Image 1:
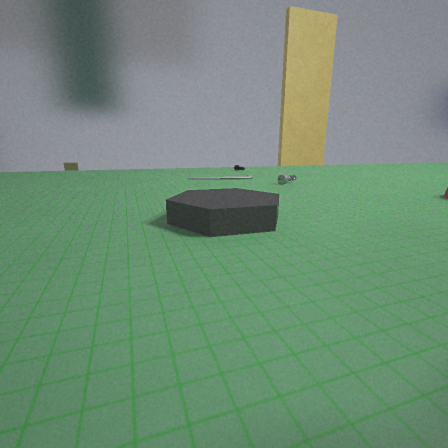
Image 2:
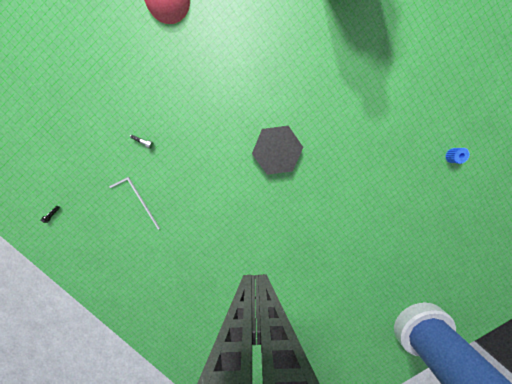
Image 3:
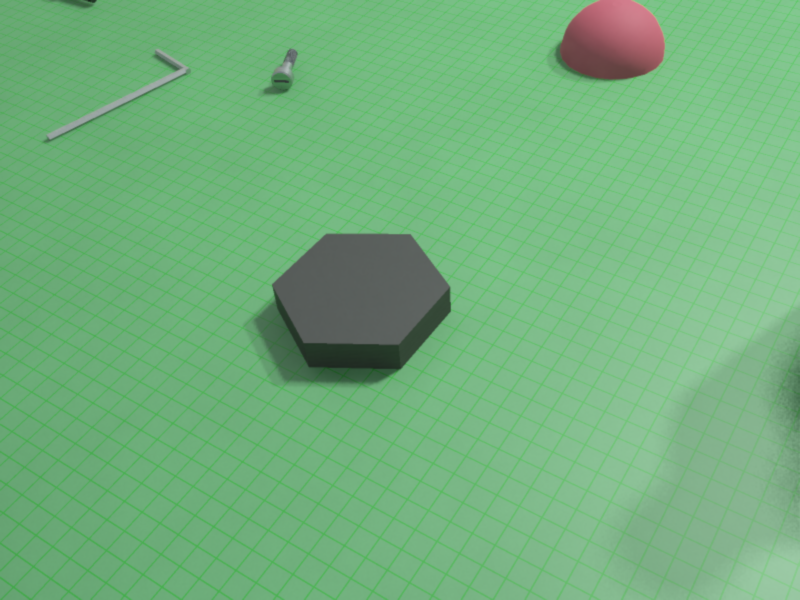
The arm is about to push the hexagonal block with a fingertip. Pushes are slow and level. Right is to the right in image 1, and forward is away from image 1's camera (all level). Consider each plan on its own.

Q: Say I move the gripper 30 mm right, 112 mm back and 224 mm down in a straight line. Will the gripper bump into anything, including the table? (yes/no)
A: yes

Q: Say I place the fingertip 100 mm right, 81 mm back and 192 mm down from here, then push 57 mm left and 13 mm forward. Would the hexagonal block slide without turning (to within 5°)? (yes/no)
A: no

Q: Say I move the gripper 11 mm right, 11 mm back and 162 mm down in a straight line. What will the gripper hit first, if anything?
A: Nothing

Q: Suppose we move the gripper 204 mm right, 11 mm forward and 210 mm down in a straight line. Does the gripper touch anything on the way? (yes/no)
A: yes

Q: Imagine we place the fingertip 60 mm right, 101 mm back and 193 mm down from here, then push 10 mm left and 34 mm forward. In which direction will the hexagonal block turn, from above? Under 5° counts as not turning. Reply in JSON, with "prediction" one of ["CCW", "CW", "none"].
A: {"prediction": "none"}

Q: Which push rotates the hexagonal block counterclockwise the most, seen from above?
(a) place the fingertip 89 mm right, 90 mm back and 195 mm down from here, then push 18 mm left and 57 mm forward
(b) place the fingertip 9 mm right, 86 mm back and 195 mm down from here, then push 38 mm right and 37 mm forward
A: (a)

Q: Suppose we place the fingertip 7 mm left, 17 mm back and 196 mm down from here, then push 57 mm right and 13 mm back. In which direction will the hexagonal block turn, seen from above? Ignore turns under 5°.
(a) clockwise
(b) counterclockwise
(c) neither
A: a

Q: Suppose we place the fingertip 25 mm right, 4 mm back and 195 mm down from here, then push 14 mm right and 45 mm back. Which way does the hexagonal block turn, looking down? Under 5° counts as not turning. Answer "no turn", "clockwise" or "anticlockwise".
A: anticlockwise

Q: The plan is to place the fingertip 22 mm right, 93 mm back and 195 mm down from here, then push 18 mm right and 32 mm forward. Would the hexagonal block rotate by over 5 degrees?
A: No.

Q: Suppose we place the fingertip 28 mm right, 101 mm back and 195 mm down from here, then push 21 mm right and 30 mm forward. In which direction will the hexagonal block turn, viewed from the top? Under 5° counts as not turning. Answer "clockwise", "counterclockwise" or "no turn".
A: counterclockwise

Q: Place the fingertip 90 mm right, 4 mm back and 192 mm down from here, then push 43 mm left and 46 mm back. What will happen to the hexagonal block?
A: It slides along with almost no turn.

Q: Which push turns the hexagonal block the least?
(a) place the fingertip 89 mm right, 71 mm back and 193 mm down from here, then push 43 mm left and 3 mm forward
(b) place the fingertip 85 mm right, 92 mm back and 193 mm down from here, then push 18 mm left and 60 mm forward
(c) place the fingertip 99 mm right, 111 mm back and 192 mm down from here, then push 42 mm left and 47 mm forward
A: (c)
